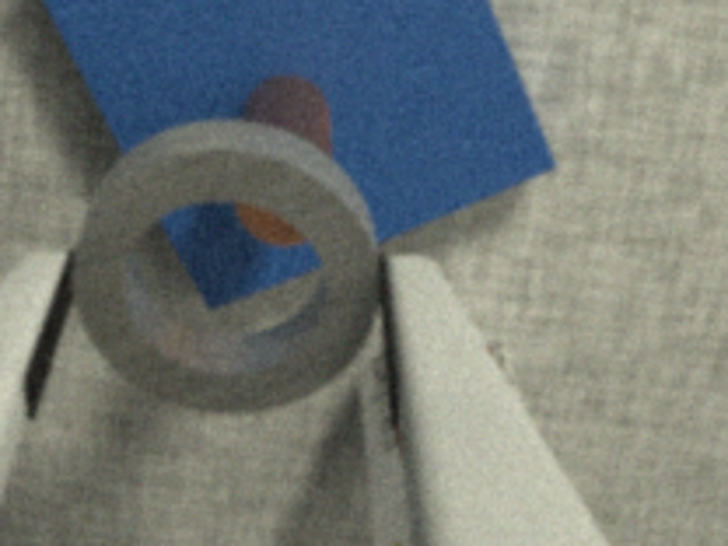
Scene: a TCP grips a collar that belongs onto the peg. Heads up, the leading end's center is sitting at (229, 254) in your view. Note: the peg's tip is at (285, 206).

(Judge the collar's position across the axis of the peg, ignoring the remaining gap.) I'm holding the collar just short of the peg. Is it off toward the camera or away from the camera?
It's off away from the camera.

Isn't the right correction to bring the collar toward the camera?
Yes

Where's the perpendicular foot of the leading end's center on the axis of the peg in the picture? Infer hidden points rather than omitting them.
(285, 248)

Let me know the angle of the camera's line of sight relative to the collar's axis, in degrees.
30

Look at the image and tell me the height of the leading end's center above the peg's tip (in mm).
12.7

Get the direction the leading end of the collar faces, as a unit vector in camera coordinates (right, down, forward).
[0.00, -0.33, 0.95]

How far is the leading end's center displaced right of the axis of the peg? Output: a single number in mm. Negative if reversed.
-6.9

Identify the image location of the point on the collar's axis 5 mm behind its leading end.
(226, 274)

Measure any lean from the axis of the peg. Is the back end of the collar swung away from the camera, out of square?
Yes

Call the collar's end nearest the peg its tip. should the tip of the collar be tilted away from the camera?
yes
